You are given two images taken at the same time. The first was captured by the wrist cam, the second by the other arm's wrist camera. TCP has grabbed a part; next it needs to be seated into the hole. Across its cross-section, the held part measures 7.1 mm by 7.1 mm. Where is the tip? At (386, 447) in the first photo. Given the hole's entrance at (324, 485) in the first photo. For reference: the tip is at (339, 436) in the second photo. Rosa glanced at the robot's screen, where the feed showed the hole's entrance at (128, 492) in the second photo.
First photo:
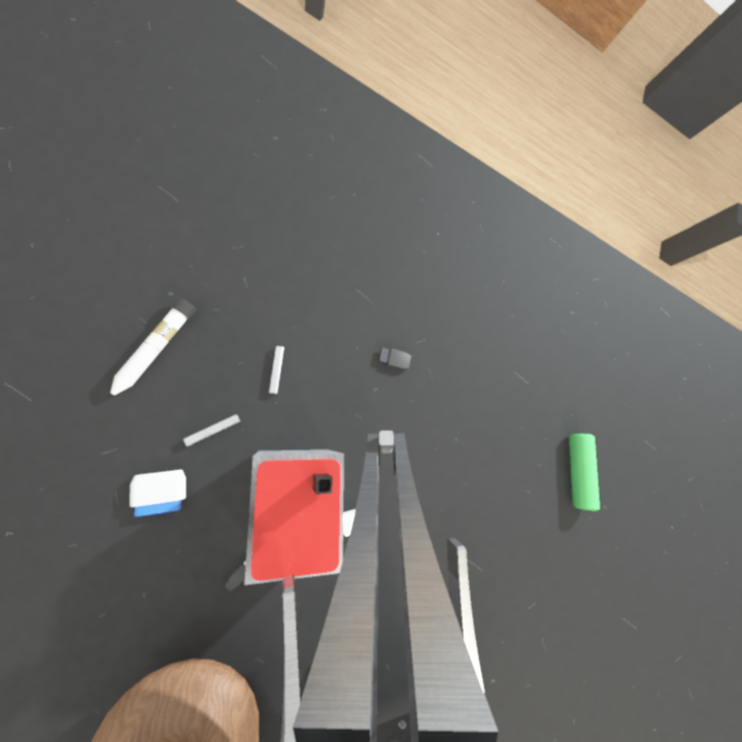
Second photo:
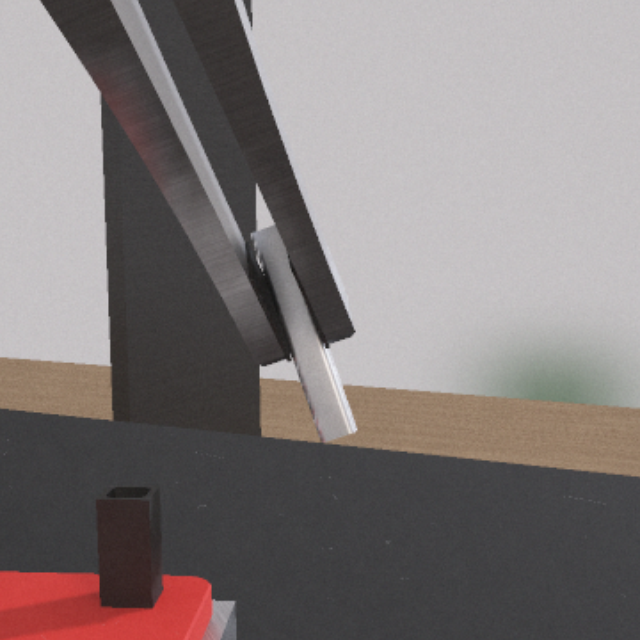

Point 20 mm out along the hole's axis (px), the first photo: (329, 490)
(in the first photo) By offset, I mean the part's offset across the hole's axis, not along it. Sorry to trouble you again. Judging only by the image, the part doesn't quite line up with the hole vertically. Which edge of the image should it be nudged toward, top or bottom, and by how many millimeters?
Bottom, 22 mm
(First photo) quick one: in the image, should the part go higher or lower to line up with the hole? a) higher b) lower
b
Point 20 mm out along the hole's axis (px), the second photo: (124, 385)
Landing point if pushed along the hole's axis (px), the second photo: (339, 465)
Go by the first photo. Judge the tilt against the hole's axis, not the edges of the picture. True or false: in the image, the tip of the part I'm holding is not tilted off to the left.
True
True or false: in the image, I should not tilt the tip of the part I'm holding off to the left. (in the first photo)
False
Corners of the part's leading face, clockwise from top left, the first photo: (380, 441), (391, 441), (392, 452), (380, 452)
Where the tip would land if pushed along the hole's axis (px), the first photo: (383, 446)
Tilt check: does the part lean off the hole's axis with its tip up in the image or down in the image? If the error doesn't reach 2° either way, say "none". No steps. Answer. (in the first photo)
Down
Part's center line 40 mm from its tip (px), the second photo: (273, 243)
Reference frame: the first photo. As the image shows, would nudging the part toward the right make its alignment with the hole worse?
Yes
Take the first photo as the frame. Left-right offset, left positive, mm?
-37 mm
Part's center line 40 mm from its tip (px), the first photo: (386, 438)
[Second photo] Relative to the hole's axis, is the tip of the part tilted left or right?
Right
